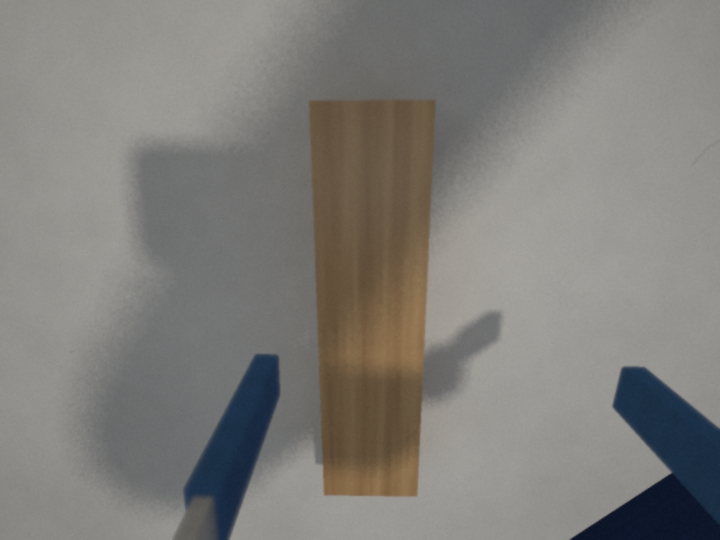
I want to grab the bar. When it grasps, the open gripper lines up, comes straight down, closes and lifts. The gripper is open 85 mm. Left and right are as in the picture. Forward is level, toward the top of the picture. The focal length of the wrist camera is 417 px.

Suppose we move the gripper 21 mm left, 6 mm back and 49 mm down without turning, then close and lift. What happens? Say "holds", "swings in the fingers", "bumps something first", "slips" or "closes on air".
holds

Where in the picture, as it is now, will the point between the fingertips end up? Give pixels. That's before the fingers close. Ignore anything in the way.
(366, 322)

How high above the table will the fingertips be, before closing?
13 mm

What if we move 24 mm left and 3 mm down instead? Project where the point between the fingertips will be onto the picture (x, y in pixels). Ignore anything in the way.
(352, 373)

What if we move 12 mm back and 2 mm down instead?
(442, 417)

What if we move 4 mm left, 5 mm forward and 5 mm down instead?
(431, 354)

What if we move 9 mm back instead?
(444, 412)

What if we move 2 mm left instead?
(437, 380)

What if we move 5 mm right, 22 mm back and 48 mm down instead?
(433, 362)

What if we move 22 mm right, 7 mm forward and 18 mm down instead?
(515, 326)
